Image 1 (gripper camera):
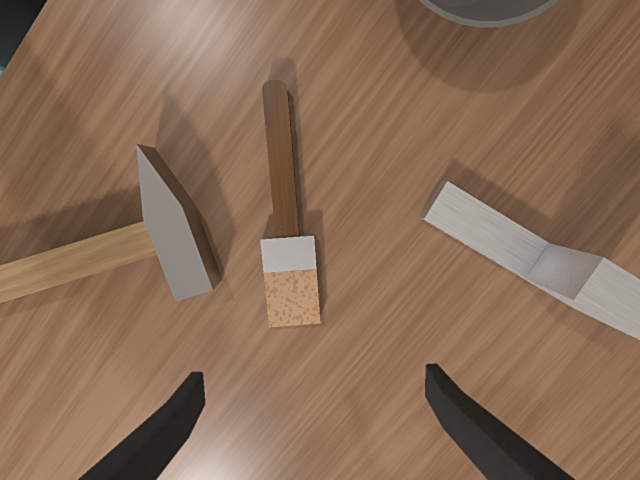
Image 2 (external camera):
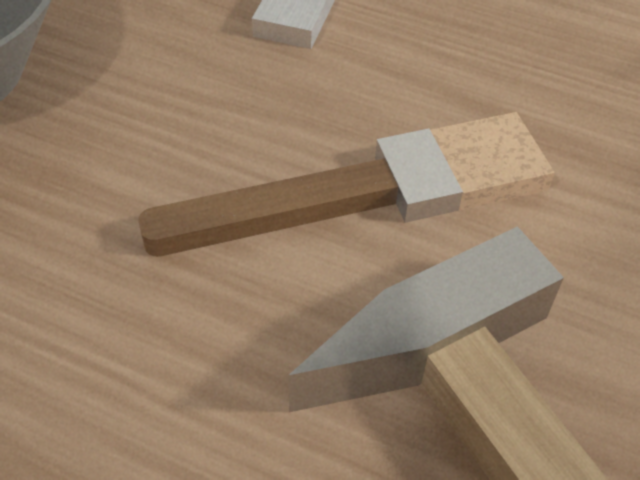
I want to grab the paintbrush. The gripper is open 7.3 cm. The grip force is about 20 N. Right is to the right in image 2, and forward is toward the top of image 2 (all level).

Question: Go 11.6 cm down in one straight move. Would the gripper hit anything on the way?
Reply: No
